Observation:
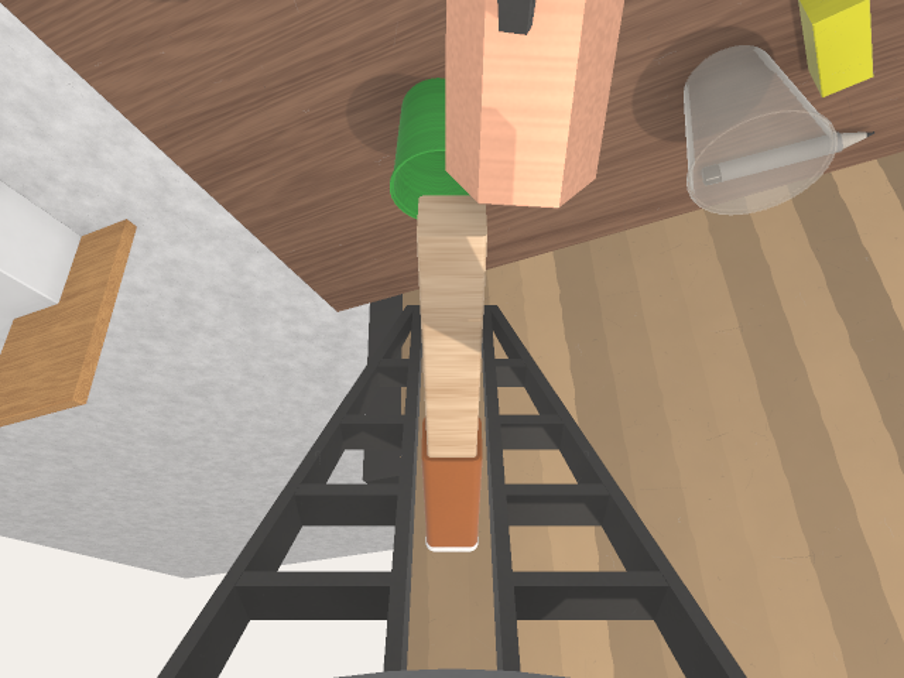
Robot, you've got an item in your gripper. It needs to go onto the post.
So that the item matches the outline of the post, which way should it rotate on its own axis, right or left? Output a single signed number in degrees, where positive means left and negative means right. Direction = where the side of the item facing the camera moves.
-6

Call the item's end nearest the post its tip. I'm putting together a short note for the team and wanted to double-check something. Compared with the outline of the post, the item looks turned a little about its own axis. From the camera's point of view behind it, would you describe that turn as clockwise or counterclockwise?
Clockwise

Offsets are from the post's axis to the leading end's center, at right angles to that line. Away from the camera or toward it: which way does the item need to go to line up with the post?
toward

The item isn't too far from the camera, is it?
Yes, it is.

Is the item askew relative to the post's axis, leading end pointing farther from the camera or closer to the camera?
Closer

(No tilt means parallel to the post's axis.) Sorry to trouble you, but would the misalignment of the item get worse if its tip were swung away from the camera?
No

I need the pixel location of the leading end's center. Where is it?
[519, 176]

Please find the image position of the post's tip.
[451, 215]

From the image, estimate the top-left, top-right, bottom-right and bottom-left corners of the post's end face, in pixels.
[418, 195], [485, 195], [487, 236], [416, 236]

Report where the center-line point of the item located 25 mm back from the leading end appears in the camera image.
[531, 34]

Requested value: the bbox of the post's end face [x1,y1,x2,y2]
[416, 195, 487, 236]

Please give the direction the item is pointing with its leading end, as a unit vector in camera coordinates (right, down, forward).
[-0.01, 0.77, 0.64]

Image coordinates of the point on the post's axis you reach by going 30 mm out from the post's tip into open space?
[451, 50]

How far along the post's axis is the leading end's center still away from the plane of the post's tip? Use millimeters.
3.5 mm

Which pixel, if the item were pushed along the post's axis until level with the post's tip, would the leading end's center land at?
[518, 191]
